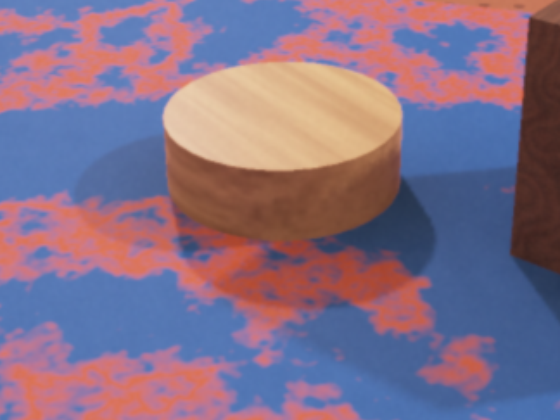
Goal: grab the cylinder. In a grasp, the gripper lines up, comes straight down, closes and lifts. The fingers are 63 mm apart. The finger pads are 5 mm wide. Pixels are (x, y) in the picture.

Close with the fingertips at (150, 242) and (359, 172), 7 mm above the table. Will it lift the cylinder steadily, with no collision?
No.
